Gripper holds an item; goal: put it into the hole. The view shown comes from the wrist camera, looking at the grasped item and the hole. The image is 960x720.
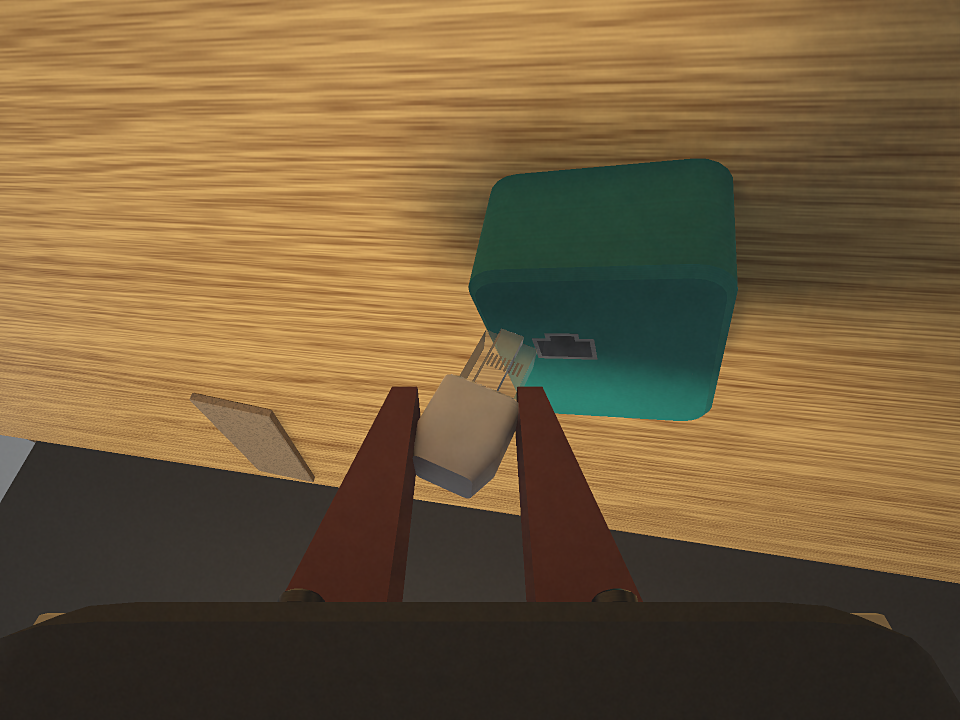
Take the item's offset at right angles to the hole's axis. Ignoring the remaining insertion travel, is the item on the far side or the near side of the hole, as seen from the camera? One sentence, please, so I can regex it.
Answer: It is on the near side.
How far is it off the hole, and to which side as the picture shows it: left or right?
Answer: 12.1 mm to the left
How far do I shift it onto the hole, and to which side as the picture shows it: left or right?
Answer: 12.1 mm to the right
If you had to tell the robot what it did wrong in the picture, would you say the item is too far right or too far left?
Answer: I'd say it's too far left.
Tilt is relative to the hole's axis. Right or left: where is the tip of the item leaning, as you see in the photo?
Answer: right
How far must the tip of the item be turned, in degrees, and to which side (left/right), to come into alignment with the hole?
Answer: 13 degrees, left
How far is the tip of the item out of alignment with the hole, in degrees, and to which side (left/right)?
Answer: 13 degrees, right
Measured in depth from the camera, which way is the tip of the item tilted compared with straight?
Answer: Away from the camera
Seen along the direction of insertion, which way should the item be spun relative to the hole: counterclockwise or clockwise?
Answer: It should be spun counterclockwise.
